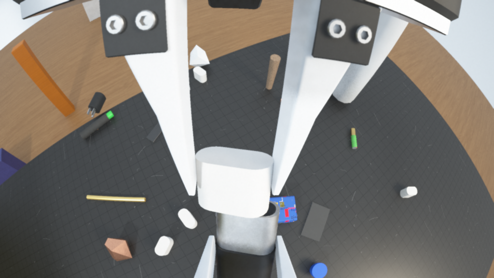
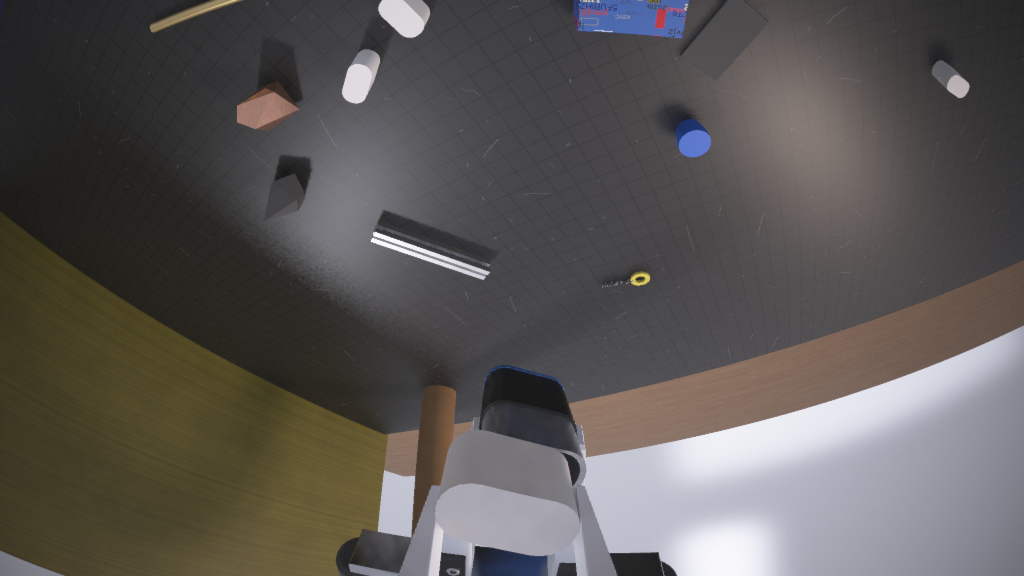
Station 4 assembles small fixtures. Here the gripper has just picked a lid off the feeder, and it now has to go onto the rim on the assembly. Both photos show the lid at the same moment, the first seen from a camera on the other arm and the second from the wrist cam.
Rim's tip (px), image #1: [247, 206]
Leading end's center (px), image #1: [233, 203]
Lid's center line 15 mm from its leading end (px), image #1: [233, 174]
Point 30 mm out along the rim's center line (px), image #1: [251, 141]
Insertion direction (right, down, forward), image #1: [-0.04, 0.96, 0.28]
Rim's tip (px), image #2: [532, 467]
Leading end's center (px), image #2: [508, 465]
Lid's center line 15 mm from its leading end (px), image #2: [508, 500]
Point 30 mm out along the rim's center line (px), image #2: [541, 539]
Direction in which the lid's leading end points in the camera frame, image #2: [0.00, -0.22, 0.98]
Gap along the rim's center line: 0.8 mm
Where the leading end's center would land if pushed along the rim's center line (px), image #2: [508, 463]
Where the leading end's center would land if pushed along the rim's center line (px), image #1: [233, 204]

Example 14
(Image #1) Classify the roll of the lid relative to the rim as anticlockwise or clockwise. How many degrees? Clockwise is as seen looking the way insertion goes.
Clockwise, 1 degree

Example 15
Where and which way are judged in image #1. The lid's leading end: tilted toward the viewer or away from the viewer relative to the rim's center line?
Away

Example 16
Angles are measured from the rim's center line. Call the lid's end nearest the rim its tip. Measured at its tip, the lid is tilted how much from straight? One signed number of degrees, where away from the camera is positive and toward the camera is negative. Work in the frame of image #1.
+4°

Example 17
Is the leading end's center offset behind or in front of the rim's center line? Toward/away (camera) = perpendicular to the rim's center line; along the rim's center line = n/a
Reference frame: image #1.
Behind

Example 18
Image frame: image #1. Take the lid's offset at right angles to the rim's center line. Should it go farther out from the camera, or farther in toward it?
Farther in toward the camera, 0.9 mm.

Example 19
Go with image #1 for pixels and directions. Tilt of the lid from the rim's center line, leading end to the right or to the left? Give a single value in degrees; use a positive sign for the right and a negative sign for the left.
0

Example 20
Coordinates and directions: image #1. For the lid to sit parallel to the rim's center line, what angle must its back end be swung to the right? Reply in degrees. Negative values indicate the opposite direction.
0

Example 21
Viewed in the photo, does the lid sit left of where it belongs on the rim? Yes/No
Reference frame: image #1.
Yes

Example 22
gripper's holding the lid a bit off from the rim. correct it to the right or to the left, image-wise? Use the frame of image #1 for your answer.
to the right

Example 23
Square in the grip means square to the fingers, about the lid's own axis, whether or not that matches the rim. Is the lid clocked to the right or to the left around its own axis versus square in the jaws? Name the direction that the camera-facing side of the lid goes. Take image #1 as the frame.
Left

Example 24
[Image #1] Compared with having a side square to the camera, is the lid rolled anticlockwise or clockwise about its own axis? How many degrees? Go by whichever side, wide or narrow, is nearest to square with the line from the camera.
Clockwise, 15 degrees

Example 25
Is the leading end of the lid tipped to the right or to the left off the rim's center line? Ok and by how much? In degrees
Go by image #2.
Right, 1 degree
